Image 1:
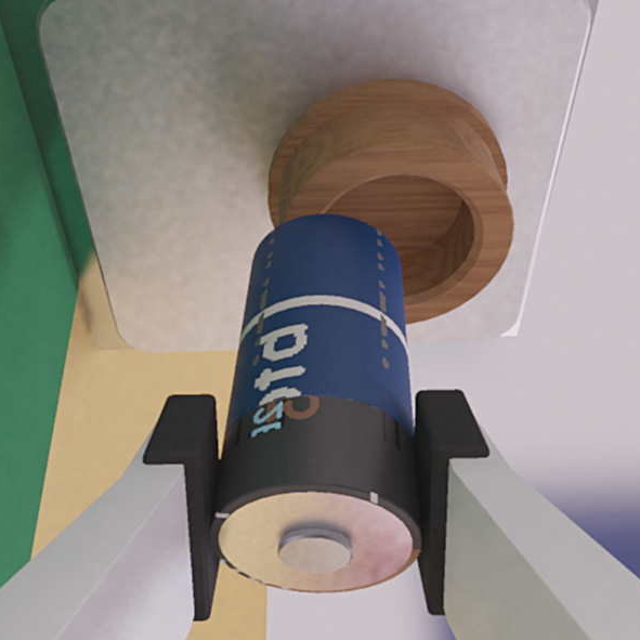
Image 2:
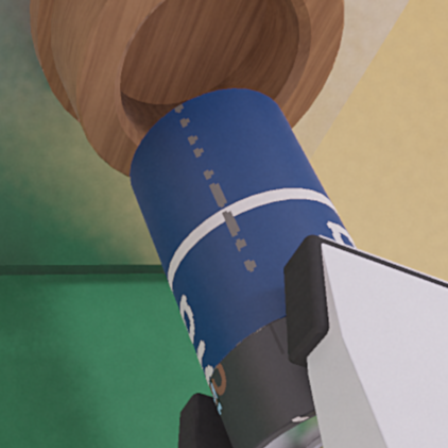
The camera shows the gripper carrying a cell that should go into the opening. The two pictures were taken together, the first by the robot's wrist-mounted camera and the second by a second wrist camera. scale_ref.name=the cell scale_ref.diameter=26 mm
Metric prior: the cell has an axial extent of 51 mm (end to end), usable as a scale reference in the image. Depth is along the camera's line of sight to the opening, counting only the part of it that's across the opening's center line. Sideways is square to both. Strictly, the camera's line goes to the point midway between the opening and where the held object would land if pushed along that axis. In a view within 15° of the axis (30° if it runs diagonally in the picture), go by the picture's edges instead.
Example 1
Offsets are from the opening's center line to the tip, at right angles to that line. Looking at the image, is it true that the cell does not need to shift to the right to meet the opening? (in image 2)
No
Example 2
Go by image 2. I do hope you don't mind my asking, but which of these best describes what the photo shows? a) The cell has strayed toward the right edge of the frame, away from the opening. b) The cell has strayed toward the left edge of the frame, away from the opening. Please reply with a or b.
b
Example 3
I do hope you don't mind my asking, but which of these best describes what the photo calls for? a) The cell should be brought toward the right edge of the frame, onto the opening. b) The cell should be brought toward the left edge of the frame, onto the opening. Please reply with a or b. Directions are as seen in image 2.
a
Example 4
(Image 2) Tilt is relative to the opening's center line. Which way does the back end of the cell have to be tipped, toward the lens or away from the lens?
Toward the lens
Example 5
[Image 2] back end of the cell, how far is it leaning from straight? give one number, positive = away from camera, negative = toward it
+2.6°
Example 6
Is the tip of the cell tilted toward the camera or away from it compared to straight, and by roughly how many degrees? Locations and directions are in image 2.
Toward the camera, 2.6°
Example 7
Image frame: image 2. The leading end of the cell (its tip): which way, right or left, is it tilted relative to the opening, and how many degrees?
Right, 3.4°
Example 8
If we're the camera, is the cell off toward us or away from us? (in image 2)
away from us
